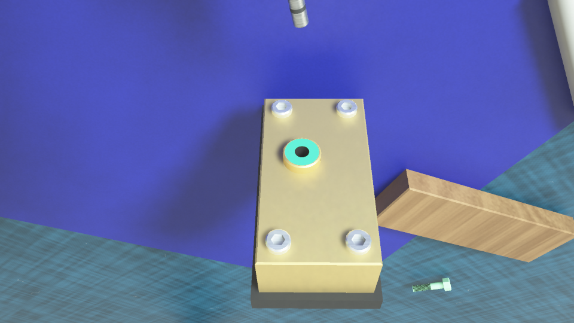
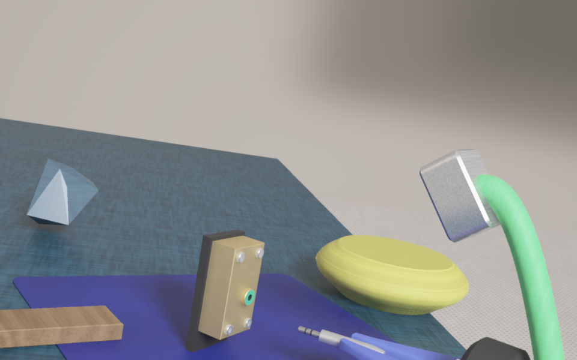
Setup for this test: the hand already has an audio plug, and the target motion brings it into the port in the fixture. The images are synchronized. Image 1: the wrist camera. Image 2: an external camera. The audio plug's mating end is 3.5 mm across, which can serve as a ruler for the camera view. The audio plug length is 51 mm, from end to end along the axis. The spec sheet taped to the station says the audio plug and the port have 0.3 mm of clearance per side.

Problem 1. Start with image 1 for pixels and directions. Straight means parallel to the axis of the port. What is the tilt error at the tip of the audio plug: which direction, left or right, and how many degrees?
Right, 11°
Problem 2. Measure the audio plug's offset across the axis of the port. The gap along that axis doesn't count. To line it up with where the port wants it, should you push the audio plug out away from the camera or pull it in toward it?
Pull in
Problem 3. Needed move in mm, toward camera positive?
7 mm
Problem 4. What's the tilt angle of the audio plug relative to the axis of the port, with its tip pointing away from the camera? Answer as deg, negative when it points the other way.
0
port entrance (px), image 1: [301, 151]
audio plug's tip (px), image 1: [301, 24]
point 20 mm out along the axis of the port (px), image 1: [302, 99]
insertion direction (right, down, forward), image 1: [0.01, 0.61, 0.79]
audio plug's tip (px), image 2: [298, 328]
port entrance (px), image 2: [249, 297]
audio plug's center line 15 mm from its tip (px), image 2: [322, 336]
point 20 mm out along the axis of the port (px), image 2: [277, 308]
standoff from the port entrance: 36 mm
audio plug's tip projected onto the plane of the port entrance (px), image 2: [248, 309]
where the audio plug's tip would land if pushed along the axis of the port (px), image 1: [300, 131]
